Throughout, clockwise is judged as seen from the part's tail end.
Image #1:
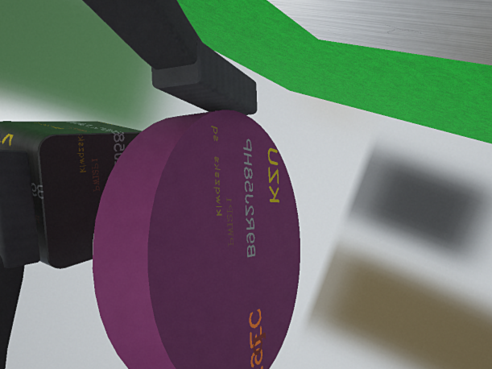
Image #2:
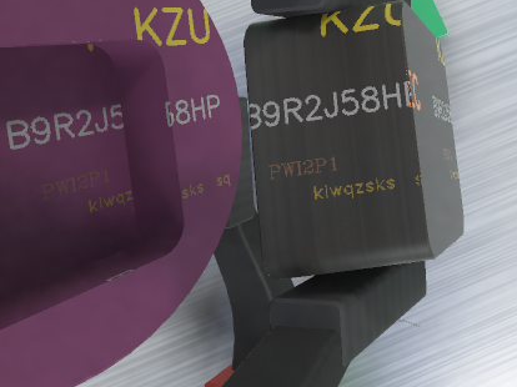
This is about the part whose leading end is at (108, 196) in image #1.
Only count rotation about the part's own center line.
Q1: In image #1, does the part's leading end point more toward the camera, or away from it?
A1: Toward

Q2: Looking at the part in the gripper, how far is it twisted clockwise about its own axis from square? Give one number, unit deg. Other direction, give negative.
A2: 8.0
